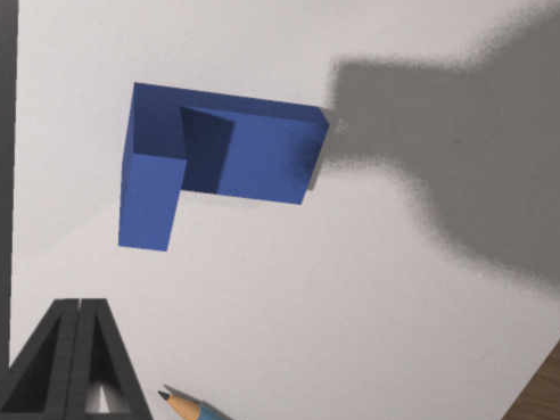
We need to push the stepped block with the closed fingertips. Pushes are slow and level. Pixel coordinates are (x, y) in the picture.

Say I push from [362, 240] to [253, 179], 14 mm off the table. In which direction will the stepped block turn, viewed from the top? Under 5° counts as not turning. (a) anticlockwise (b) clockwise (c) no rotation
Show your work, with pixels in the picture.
In the picture, it goes mostly left.
The center of mass is at [196, 154]. Projected to the push's height, it's at [195, 148].
The push's line passes through the center of mass.
Pushing left, through the center of mass, slides it with almost no turn.
Answer: c
